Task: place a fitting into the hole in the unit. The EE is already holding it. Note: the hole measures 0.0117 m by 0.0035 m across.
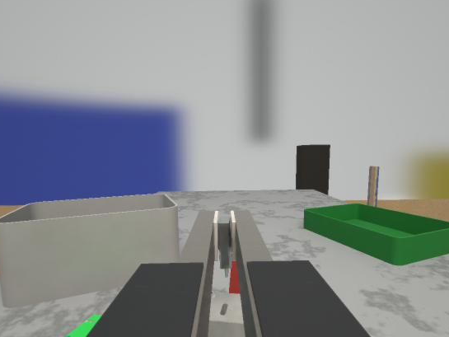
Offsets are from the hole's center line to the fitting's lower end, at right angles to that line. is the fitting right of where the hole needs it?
yes
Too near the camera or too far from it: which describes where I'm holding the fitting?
Too far from it.
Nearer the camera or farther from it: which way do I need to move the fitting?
Nearer the camera.
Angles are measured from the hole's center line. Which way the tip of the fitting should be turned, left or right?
It should be turned to the left.
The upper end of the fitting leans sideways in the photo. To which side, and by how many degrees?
Left, 2°
